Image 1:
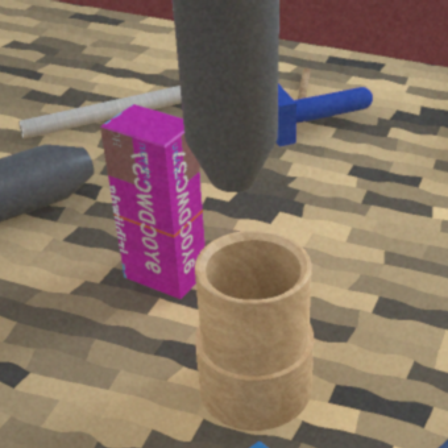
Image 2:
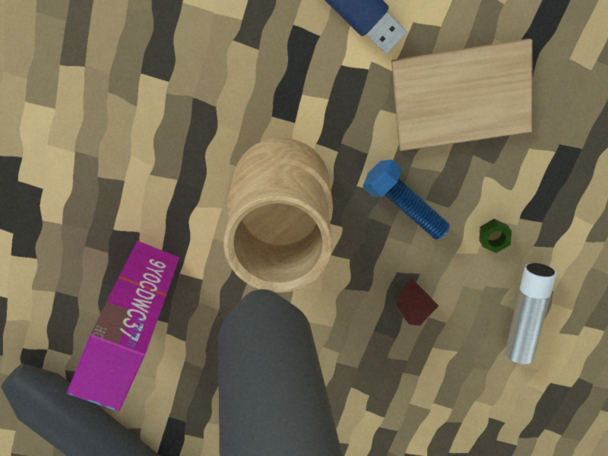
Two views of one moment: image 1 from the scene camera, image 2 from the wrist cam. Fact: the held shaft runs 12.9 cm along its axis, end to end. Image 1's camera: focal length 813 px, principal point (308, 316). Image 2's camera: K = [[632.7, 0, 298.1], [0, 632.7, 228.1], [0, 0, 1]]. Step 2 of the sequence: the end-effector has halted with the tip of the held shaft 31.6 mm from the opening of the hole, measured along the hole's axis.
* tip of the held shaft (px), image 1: (232, 177)
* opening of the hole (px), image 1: (253, 264)
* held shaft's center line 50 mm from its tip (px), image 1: (227, 34)
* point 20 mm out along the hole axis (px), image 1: (252, 216)
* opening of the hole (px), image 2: (278, 246)
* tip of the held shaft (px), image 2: (261, 309)
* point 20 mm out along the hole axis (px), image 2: (276, 273)
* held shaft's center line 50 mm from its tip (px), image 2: (275, 413)
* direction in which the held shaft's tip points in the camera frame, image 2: [-0.12, -0.42, 0.90]
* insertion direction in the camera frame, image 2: [0.00, -0.43, 0.90]
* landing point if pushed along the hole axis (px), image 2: (265, 262)
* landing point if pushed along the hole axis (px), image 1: (235, 255)
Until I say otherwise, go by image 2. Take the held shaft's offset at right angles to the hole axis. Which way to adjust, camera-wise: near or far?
Near.
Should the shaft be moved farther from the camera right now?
No
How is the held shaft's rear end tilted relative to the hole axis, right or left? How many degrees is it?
right, 7°
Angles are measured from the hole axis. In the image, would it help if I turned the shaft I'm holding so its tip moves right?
Yes
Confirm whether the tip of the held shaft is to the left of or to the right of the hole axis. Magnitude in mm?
left, 4.1 mm
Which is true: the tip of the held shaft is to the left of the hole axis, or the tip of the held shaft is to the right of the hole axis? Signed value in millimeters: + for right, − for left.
-4.1
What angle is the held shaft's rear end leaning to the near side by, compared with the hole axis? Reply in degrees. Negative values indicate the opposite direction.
1
